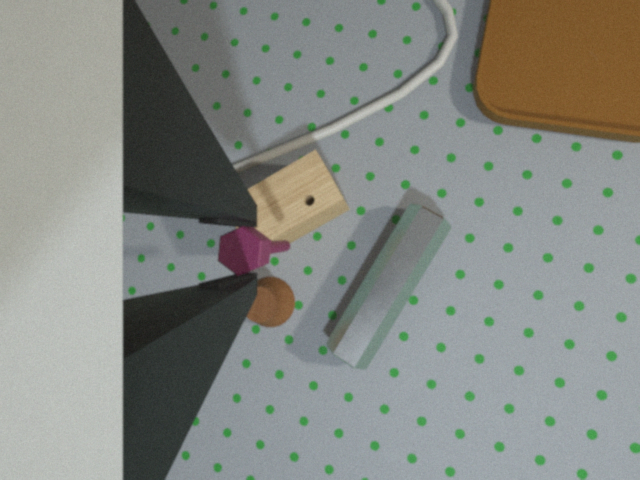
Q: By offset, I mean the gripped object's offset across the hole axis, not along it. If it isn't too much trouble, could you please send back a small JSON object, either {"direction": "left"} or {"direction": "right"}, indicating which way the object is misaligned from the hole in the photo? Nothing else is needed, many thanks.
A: {"direction": "left"}

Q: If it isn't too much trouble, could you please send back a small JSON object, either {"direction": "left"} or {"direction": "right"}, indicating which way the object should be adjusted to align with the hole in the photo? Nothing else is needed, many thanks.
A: {"direction": "right"}

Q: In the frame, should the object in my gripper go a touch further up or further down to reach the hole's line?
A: up

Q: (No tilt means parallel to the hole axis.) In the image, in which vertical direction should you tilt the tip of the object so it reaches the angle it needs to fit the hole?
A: Down

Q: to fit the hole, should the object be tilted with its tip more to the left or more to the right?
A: right

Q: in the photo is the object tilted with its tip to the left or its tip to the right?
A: left
